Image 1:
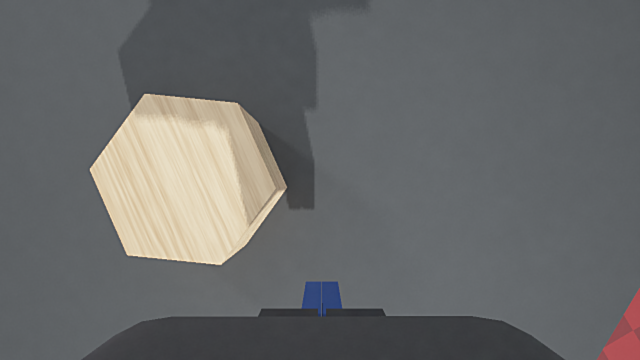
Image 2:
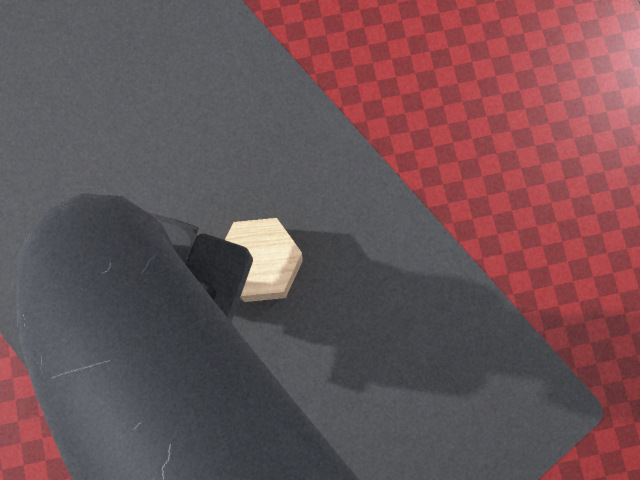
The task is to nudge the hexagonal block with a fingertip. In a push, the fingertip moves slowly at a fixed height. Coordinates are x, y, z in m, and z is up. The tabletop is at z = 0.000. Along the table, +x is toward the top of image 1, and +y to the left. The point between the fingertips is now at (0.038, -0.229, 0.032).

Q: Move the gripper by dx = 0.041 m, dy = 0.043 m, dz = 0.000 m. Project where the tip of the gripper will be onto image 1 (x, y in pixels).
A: (210, 202)

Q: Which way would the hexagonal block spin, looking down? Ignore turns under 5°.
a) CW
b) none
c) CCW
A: b

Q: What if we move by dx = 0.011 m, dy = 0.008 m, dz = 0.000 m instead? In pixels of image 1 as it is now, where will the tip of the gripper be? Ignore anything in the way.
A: (302, 280)

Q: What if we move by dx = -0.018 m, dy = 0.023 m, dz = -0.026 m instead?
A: (272, 326)

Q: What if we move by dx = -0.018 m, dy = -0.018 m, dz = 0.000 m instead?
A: (367, 355)

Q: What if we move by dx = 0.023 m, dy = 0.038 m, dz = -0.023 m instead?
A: (239, 239)
